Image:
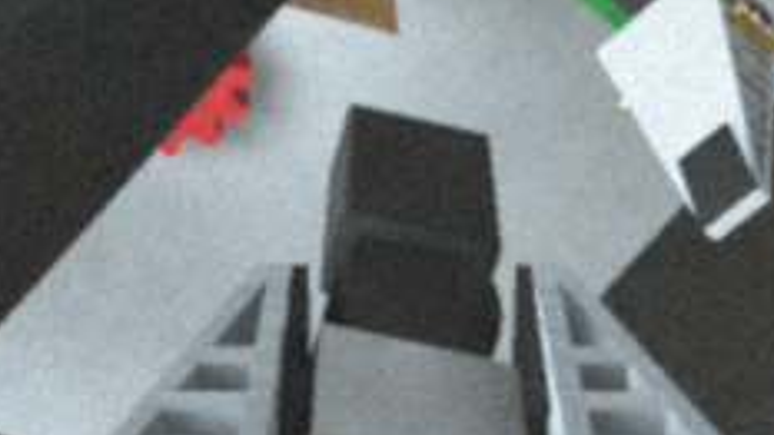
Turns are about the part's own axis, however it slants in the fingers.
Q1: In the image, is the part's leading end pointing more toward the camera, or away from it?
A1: Away
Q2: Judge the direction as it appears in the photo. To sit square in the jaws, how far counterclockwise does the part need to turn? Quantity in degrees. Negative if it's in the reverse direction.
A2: 15
